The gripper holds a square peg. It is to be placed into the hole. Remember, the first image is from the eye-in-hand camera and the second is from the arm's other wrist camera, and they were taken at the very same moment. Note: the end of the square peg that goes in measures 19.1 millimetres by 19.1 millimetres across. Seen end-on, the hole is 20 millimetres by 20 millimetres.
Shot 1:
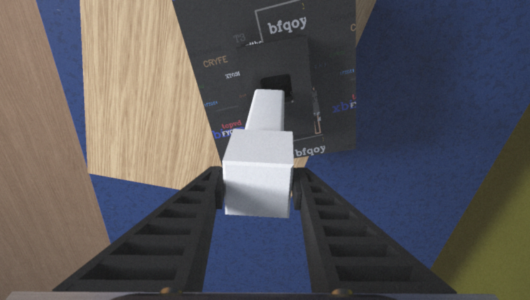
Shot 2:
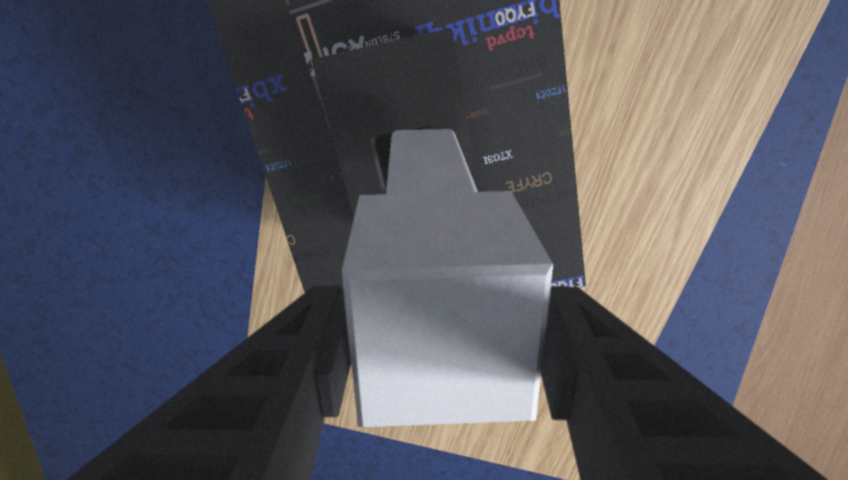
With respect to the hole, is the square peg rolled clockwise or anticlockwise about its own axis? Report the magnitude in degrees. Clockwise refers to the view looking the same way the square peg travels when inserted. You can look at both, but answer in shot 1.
Clockwise, 10.8°

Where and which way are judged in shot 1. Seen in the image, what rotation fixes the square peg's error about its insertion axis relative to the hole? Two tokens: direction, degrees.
anticlockwise 10.8

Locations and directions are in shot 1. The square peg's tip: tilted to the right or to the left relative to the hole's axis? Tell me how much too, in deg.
Right, 5.1°

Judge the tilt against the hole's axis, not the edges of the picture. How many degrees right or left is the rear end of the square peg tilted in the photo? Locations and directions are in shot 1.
5.1° left.

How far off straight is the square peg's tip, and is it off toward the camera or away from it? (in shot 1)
4.1°, away from the camera

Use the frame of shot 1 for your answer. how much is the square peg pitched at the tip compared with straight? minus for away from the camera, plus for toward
-4.1°

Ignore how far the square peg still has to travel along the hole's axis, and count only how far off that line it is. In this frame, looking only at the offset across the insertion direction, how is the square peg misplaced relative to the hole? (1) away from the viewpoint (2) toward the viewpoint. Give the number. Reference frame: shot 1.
1

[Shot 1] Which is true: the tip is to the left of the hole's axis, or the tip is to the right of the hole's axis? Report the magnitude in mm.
Left, 6.8 mm
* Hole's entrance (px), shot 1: (277, 90)
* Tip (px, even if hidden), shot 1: (269, 103)
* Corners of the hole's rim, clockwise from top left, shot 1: (260, 79), (290, 74), (293, 101), (265, 106)
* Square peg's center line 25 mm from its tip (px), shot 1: (267, 118)
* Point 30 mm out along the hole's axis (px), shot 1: (281, 110)
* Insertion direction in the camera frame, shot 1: [-0.04, -0.55, 0.83]
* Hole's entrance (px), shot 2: (407, 161)
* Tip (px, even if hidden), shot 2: (423, 159)
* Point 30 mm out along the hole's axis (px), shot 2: (397, 186)
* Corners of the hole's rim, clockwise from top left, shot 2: (372, 137), (431, 126), (442, 184), (386, 194)
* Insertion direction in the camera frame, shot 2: [0.07, -0.38, 0.92]
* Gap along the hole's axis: 12.8 mm
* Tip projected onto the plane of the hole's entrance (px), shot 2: (426, 151)
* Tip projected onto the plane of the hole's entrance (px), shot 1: (268, 95)
